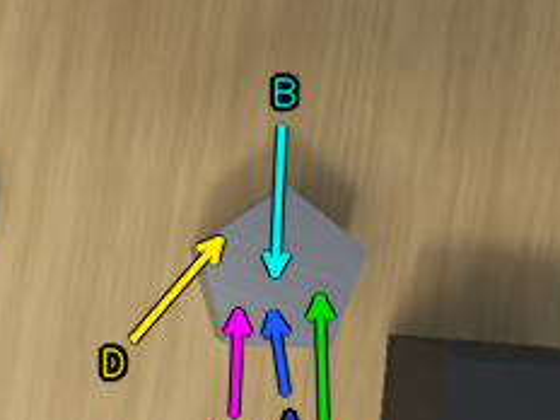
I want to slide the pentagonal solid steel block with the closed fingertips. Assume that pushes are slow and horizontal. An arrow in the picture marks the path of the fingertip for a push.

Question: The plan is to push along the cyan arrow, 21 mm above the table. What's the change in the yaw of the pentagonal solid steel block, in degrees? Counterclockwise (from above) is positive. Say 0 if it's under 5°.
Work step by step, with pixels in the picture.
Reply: The push goes from (281, 127) to (275, 274).
In the picture, it goes mostly down.
The center of mass is at (271, 274).
The push's line passes through the center of mass.
Pushing down, through the center of mass, slides it with almost no turn.
Answer: 0
